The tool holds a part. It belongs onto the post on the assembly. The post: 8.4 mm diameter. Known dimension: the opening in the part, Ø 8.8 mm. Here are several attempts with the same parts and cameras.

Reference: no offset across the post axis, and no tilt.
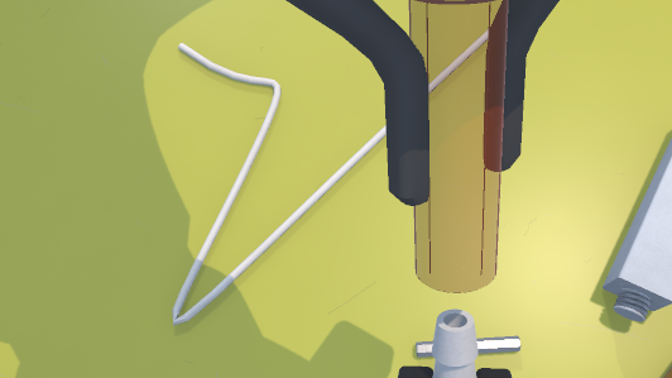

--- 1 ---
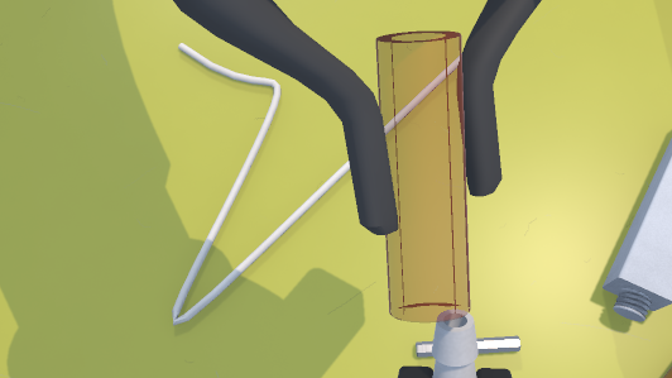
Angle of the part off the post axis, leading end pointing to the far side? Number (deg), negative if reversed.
-21
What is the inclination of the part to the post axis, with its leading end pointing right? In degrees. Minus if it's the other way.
2
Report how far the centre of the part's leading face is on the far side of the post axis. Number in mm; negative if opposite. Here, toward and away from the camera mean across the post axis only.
-3.7
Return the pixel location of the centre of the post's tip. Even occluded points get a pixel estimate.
(455, 320)
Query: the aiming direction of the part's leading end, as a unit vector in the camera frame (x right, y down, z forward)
[0.05, 0.99, 0.14]

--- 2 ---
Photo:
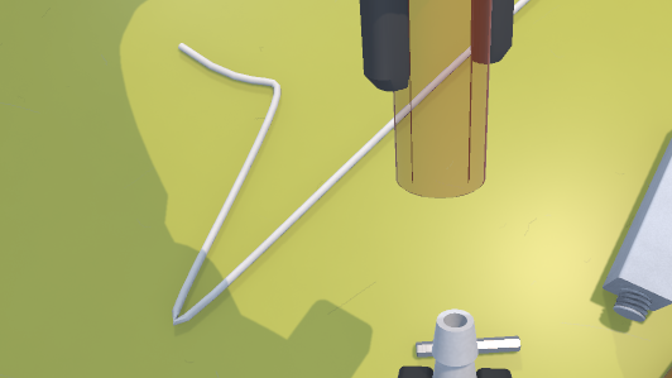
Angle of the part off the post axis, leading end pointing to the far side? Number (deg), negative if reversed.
0
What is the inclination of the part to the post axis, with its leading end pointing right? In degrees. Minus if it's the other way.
0
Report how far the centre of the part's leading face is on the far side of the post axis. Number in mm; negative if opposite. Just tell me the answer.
-2.3
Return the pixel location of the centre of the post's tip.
(455, 320)
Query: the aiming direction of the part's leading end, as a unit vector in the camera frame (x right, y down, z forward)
[0.03, 0.87, 0.50]

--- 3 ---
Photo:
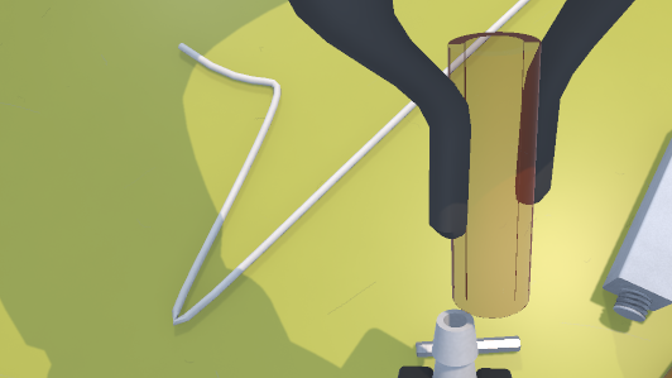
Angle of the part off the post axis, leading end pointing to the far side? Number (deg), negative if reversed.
0
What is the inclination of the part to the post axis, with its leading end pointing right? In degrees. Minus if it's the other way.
1
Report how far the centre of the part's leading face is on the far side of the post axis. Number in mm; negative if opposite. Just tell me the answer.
4.3
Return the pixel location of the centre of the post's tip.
(455, 320)
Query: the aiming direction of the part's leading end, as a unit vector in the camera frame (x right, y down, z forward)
[0.06, 0.87, 0.49]

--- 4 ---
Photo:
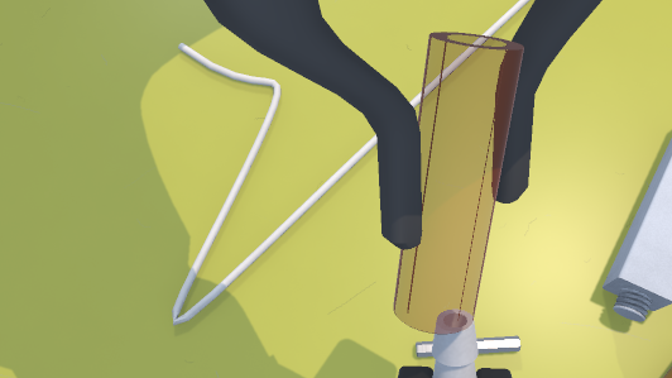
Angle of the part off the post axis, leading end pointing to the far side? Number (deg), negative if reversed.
-7
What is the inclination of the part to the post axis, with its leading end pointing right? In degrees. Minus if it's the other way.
-8
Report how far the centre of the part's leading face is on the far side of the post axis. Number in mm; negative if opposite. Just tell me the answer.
-3.8
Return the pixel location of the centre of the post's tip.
(455, 320)
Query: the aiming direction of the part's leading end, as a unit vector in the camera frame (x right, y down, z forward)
[-0.11, 0.91, 0.40]

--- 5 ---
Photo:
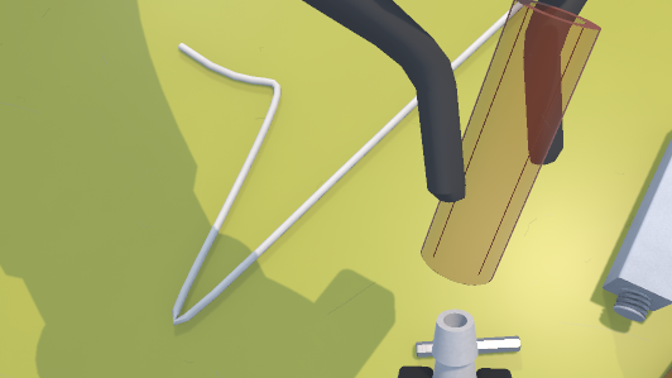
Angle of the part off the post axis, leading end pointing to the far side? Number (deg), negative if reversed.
-3
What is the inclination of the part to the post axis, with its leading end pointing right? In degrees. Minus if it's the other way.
-19
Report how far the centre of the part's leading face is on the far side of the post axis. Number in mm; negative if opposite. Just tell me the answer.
5.8
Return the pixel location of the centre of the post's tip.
(455, 320)
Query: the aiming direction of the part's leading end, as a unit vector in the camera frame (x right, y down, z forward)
[-0.29, 0.84, 0.45]

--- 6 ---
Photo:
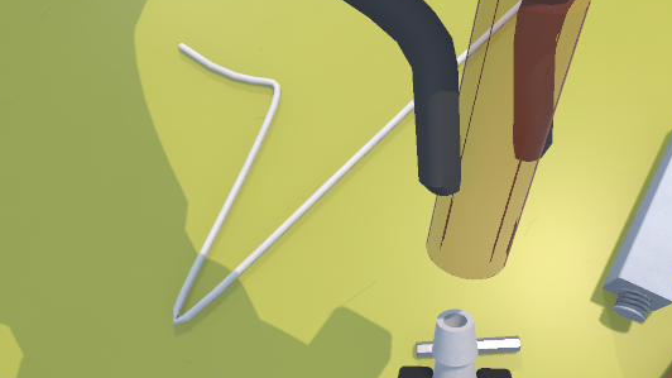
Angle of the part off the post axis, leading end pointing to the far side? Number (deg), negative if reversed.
11
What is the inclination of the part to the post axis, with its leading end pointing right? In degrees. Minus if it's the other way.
-10
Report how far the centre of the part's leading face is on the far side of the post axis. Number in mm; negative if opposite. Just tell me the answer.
0.8
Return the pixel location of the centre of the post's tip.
(455, 320)
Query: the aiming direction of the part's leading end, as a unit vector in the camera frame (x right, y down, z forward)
[-0.12, 0.74, 0.66]

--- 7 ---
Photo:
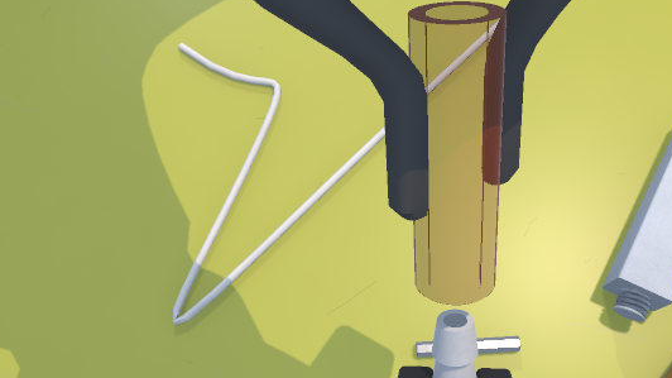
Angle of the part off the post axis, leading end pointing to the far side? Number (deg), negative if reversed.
0
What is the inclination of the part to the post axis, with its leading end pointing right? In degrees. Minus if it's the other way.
0
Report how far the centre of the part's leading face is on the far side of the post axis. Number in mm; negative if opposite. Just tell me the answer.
0.1
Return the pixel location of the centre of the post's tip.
(455, 320)
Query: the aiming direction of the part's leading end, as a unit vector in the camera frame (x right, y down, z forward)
[0.04, 0.87, 0.50]
